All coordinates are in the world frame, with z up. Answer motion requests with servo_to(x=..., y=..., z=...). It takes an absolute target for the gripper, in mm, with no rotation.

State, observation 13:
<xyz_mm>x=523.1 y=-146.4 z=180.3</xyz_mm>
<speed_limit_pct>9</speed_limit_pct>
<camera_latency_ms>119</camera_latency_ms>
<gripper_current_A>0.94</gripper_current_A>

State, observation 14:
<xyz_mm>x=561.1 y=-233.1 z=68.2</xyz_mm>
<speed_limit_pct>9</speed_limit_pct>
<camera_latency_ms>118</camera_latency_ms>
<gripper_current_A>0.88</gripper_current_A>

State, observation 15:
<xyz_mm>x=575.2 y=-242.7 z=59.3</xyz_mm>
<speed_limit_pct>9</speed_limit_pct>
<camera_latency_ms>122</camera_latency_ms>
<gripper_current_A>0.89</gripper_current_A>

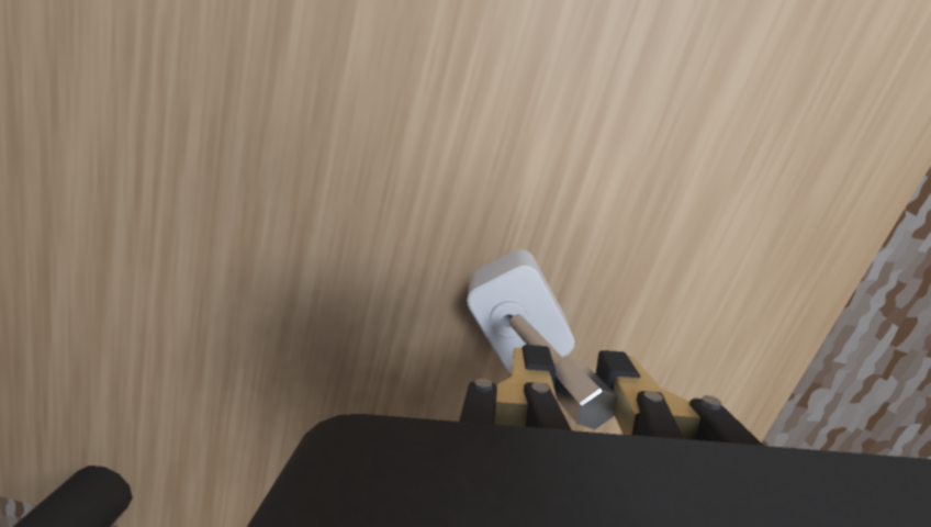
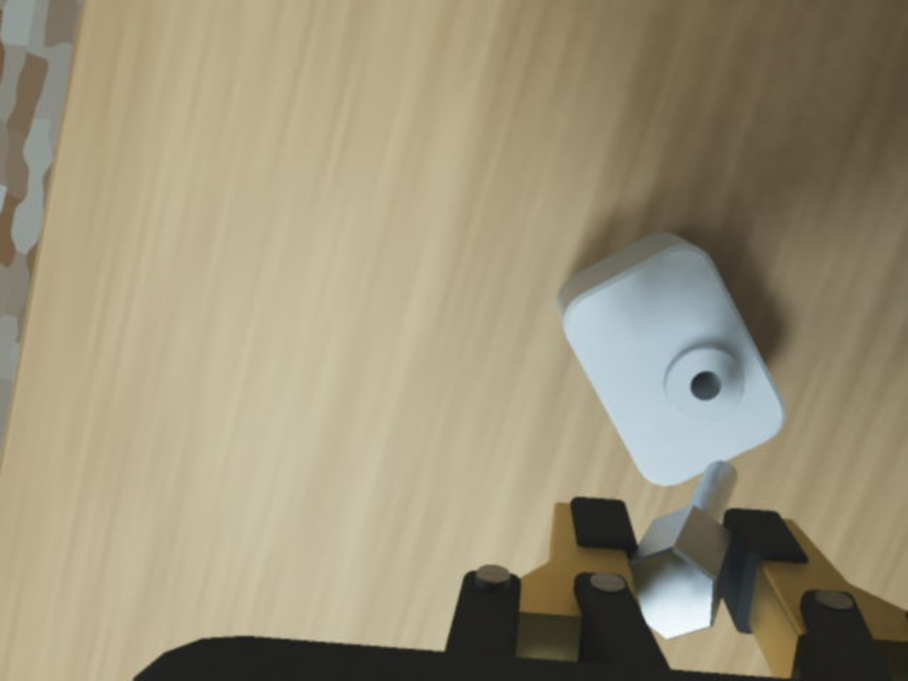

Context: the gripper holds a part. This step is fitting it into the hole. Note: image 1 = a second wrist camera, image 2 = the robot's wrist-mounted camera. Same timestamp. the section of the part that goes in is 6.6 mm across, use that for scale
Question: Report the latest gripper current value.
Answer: 0.89 A
